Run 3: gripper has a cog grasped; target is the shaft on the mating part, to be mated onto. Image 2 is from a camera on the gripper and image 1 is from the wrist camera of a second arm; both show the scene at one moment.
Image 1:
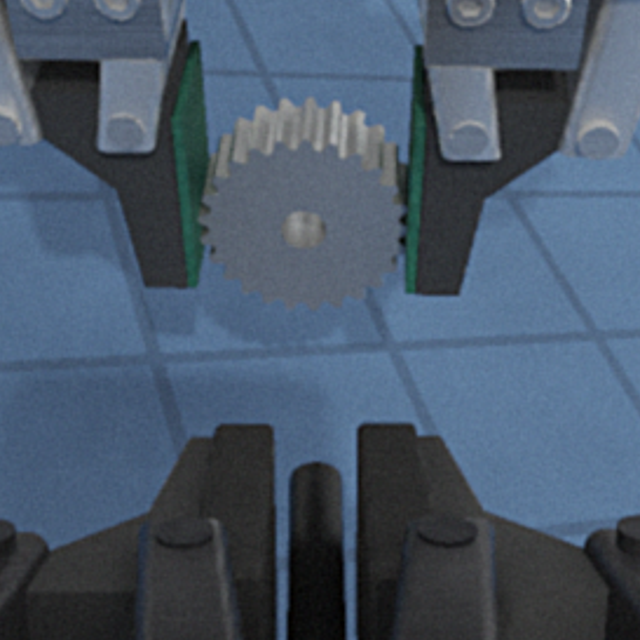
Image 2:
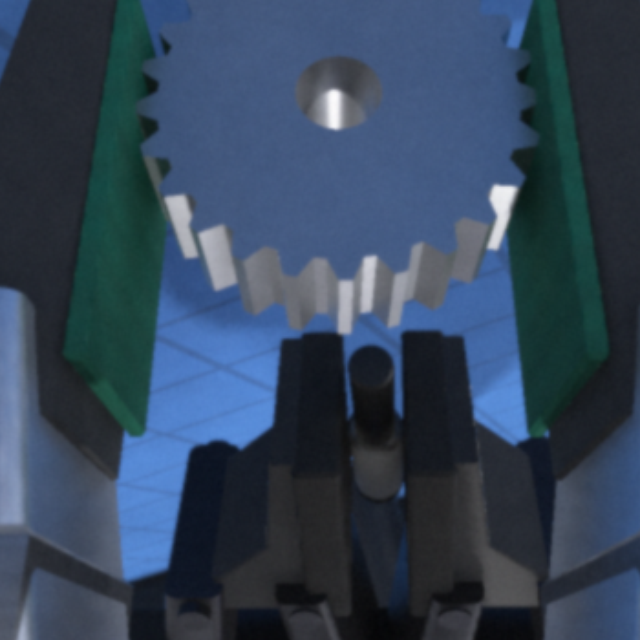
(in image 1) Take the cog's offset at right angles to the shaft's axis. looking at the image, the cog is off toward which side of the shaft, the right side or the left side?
the left side

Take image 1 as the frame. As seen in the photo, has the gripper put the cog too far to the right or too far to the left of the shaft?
It has put it too far to the left.

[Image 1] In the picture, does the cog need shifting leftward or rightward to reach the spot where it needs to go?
It needs shifting rightward.

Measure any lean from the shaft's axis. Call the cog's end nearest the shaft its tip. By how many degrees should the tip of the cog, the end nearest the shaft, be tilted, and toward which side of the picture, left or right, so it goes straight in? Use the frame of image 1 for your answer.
3° to the right

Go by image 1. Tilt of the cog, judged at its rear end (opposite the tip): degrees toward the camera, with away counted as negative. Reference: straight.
3°

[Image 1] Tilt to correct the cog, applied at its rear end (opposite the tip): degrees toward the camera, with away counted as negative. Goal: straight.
-3°

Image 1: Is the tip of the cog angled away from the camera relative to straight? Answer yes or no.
yes
